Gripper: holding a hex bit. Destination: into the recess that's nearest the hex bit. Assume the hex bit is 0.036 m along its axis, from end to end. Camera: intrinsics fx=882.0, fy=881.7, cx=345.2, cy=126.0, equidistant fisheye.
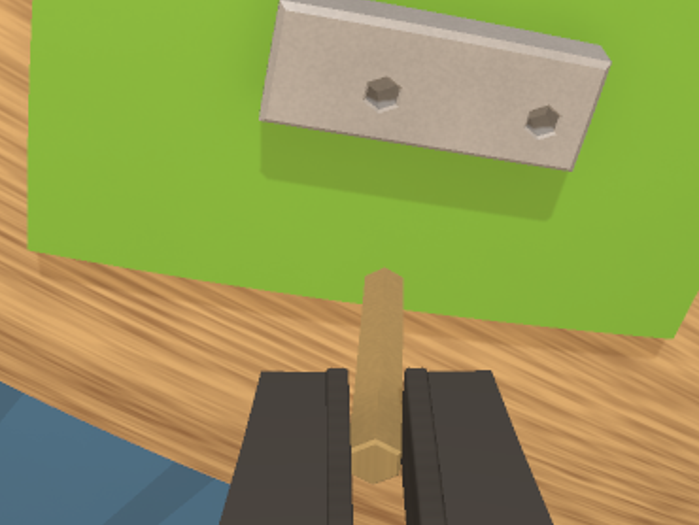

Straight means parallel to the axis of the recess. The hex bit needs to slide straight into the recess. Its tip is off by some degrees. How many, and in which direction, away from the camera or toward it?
12 degrees, away from the camera.
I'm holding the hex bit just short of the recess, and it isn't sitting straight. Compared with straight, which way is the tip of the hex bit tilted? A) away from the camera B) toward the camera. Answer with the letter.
A
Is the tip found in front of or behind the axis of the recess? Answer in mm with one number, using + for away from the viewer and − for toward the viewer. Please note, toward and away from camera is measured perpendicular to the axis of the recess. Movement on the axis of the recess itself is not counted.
7.2
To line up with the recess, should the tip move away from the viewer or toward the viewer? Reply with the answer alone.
toward
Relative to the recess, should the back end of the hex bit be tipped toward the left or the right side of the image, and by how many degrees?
Toward the right side, 3 degrees
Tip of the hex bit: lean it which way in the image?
Left
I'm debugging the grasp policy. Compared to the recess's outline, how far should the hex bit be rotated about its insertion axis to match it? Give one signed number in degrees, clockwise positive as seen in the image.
10°
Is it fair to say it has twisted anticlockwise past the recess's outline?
Yes
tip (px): (383, 285)
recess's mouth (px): (382, 94)
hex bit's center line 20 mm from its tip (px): (379, 372)
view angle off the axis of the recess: 27 degrees
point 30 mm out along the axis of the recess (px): (395, 198)
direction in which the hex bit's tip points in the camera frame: [0.06, -0.30, 0.95]
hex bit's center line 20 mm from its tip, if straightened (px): (393, 399)
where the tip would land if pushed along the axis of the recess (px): (370, 135)
